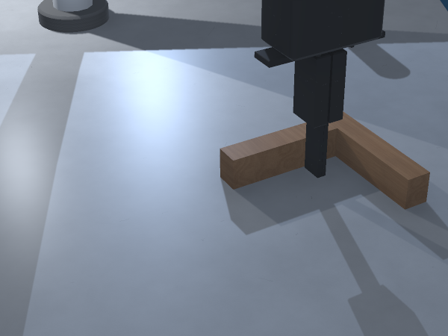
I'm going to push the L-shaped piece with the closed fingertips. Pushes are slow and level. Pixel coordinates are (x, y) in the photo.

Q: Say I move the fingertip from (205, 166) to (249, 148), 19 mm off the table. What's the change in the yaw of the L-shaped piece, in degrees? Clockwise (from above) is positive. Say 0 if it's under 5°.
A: 9
